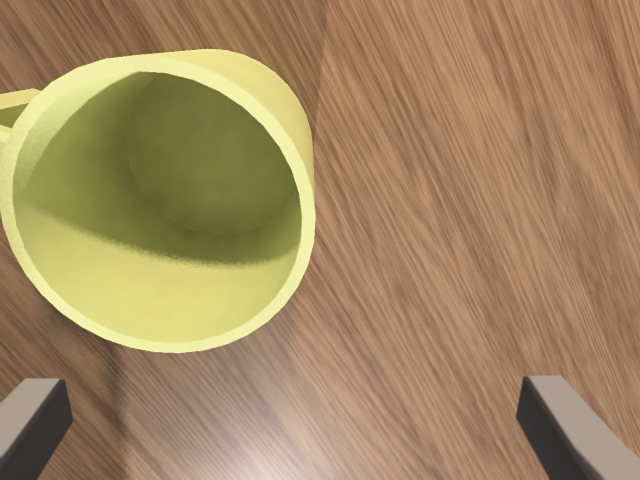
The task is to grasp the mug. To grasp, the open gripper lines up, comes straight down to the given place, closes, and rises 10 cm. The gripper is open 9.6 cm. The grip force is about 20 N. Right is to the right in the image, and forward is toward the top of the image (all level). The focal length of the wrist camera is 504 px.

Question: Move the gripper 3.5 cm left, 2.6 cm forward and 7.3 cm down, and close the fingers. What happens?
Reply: It's held firmly, and lifts cleanly.
